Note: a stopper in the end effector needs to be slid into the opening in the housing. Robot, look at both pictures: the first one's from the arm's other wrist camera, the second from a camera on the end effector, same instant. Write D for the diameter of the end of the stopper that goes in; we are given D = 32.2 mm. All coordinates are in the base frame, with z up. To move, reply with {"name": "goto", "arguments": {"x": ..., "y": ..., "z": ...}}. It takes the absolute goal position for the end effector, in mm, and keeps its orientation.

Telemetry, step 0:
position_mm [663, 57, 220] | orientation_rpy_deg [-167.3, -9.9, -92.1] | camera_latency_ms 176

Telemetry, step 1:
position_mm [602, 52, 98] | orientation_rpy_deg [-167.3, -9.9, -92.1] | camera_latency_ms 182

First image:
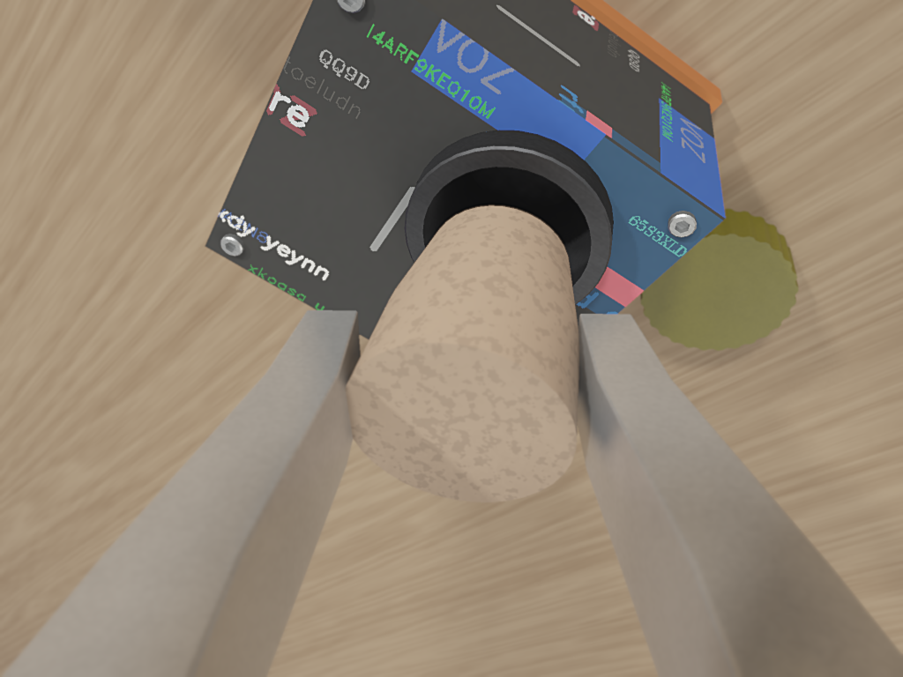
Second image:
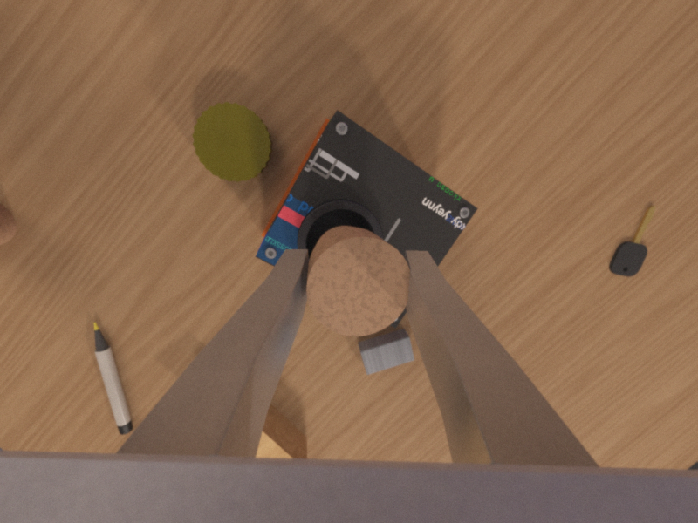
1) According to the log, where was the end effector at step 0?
[663, 57, 220]
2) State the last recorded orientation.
[-167.3, -9.9, -92.1]
